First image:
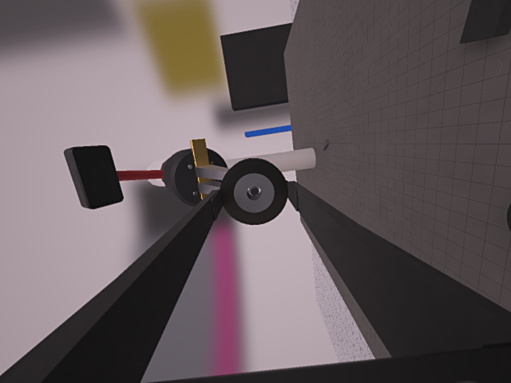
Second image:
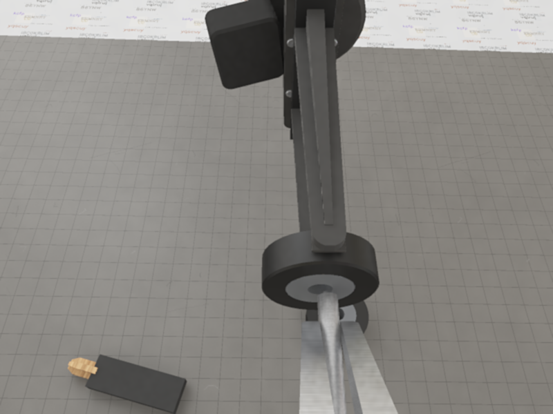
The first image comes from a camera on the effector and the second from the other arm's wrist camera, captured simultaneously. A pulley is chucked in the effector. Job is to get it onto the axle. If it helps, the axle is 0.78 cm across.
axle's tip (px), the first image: [254, 191]
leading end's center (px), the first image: [254, 189]
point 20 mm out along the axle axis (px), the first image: [254, 199]
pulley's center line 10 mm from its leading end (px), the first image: [254, 192]
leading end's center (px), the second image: [320, 289]
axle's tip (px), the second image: [327, 293]
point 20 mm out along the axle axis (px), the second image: [324, 247]
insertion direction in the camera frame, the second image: [0.00, 0.83, -0.56]
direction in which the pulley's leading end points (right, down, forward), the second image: [0.00, 0.83, -0.55]
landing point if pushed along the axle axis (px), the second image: [320, 293]
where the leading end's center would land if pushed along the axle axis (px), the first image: [254, 188]
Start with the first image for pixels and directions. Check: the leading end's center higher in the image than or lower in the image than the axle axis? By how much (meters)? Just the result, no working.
0.0026 m higher
